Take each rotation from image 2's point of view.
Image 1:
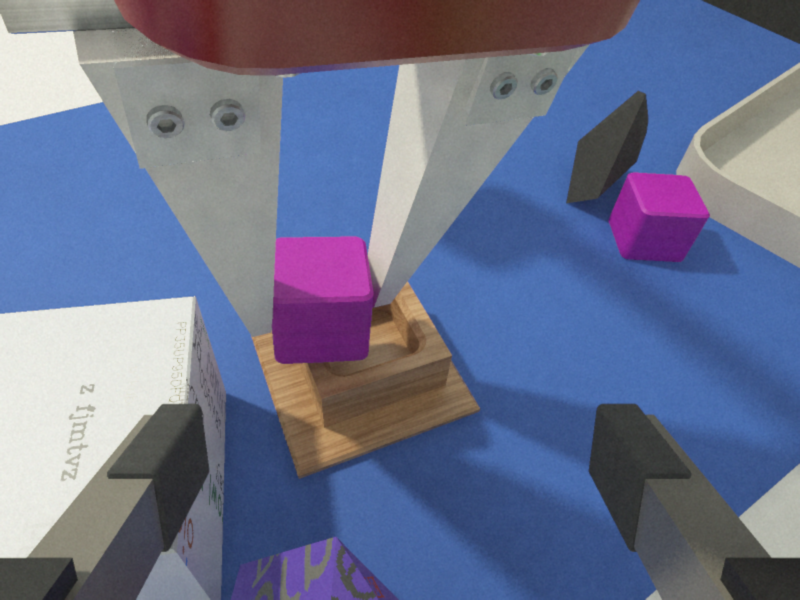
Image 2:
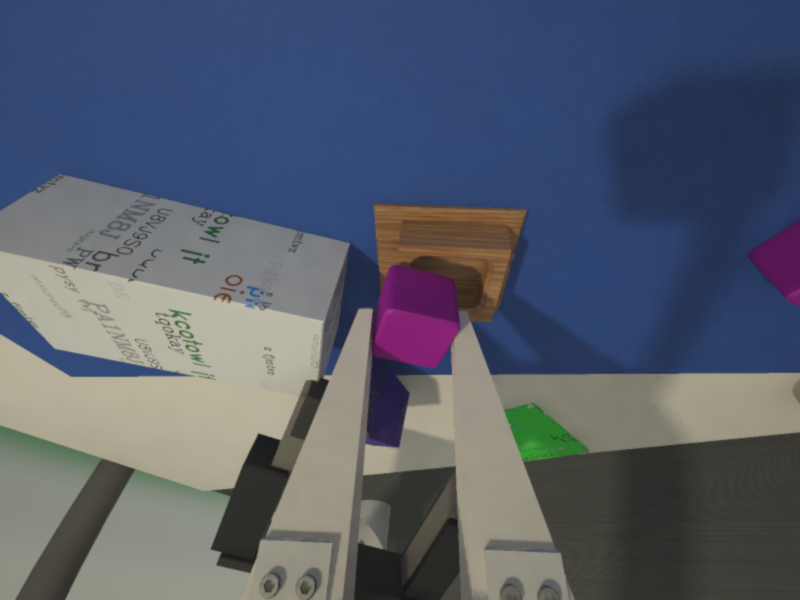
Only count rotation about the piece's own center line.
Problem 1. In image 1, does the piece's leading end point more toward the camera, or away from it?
Away
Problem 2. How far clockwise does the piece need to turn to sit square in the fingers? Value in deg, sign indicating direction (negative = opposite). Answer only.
-16.0
